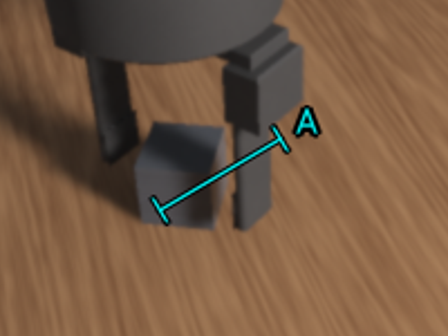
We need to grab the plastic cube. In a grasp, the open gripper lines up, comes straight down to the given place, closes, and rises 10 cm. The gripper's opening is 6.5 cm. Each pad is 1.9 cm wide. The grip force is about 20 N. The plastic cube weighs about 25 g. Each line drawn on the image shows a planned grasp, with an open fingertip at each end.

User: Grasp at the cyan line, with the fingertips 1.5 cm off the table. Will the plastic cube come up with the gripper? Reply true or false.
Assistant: false
